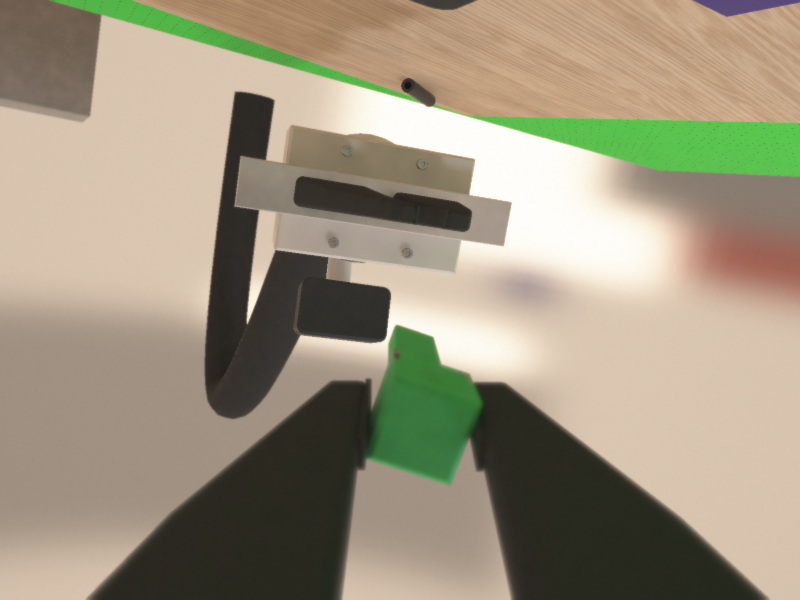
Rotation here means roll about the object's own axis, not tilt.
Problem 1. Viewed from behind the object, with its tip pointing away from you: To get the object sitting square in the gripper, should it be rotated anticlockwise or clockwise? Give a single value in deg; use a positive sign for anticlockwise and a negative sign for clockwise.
+19
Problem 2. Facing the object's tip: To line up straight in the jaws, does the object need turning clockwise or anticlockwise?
clockwise
